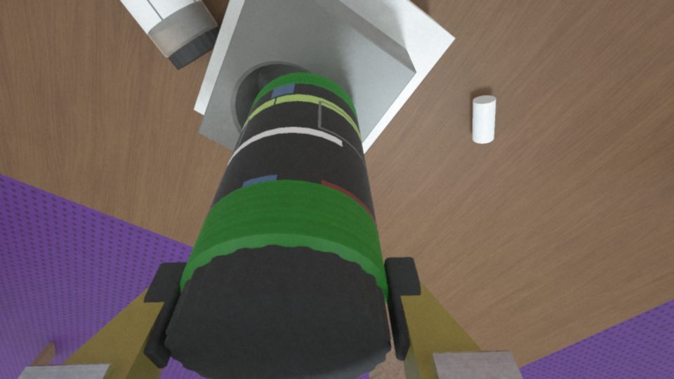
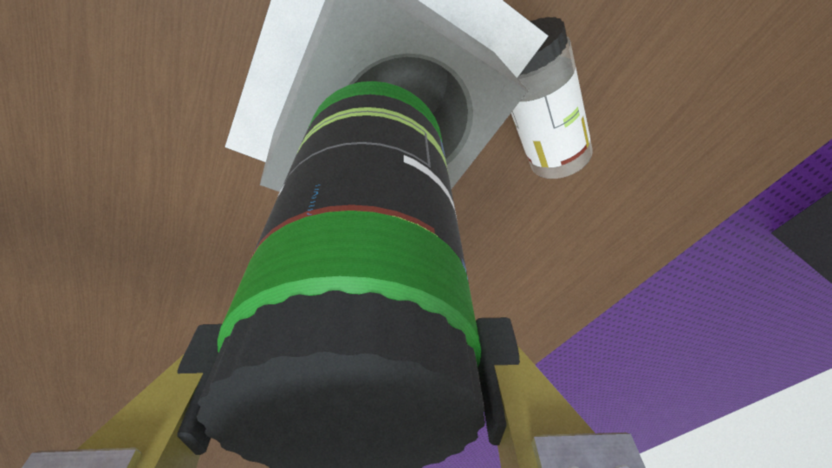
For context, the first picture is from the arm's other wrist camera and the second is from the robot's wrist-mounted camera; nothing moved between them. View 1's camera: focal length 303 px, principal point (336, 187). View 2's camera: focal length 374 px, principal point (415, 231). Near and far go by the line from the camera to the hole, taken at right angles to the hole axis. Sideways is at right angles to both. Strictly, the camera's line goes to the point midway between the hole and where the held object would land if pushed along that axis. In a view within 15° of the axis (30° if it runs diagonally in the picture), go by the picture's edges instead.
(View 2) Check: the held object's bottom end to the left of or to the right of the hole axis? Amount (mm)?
left, 15.3 mm

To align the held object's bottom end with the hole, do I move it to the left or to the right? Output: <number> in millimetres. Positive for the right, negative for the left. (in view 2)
+15.3

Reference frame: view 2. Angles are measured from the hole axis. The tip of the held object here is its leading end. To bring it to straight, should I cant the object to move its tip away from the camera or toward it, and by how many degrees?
Tip toward the camera, 4°

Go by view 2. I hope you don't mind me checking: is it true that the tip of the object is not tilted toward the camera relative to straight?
Yes
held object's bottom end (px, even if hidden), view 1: (305, 124)
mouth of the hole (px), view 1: (283, 117)
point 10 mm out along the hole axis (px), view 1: (279, 124)
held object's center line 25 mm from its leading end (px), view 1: (302, 149)
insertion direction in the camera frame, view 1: [0.08, -0.59, 0.80]
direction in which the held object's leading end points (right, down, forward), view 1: [-0.03, -0.64, 0.77]
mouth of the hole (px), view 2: (406, 125)
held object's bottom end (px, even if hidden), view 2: (376, 146)
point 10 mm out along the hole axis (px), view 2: (409, 135)
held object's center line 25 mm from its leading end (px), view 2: (373, 177)
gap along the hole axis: 13.3 mm
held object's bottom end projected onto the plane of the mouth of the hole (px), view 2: (374, 131)
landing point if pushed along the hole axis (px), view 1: (308, 114)
